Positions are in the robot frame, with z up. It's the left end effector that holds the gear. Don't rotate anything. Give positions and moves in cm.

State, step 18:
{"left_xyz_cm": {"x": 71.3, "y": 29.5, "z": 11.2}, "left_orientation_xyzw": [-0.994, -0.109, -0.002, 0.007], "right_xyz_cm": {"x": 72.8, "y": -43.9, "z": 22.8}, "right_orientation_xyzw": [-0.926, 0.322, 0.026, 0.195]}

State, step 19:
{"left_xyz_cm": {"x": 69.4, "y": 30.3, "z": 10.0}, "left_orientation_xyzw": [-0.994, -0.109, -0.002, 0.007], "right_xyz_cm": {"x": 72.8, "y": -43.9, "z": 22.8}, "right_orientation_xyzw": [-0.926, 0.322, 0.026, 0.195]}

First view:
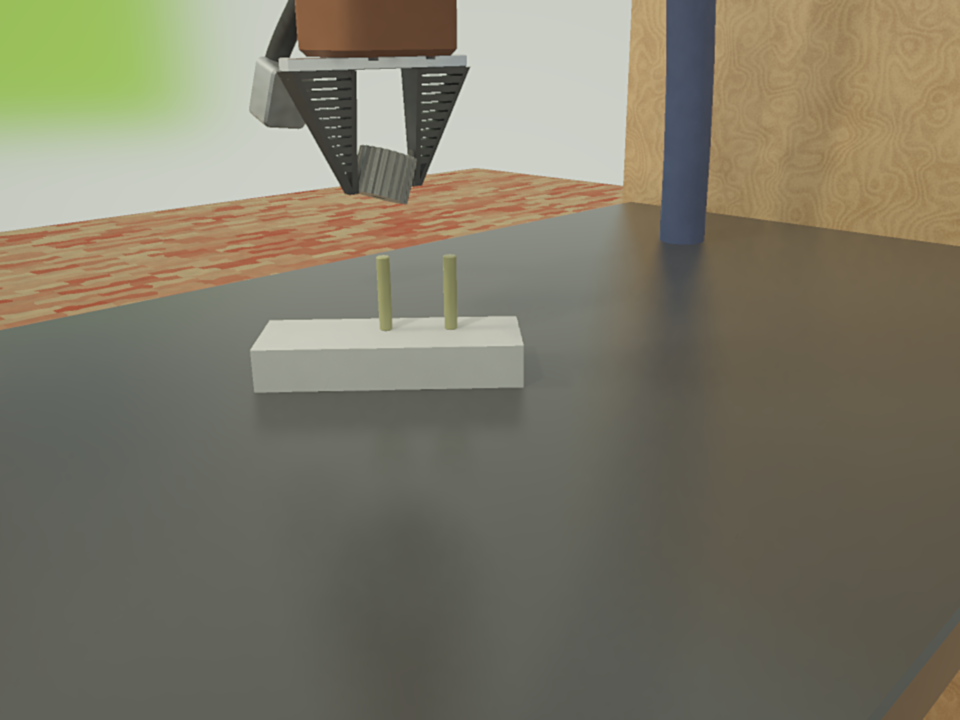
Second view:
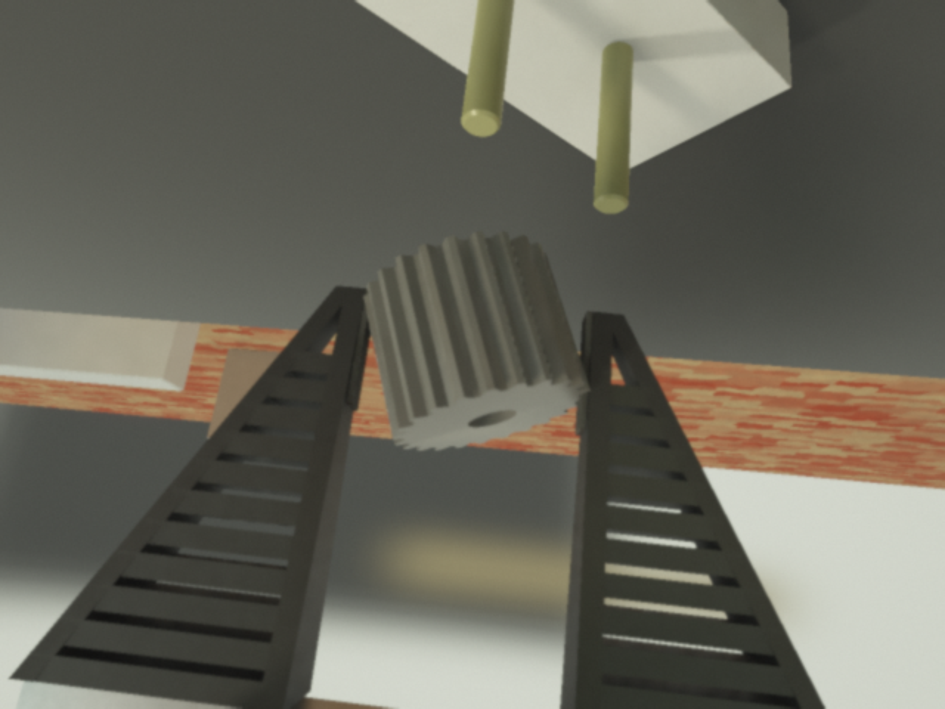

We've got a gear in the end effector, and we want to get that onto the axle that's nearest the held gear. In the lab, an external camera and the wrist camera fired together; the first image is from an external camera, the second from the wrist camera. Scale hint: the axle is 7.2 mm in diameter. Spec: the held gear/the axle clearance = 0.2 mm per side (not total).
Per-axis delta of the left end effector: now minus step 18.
{"x": -1.9, "y": 0.8, "z": -1.2}
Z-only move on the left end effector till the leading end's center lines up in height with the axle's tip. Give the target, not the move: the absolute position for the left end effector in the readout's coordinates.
{"x": 69.4, "y": 30.3, "z": 6.8}
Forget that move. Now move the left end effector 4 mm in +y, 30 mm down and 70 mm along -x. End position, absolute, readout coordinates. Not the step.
{"x": 62.4, "y": 30.7, "z": 7.0}
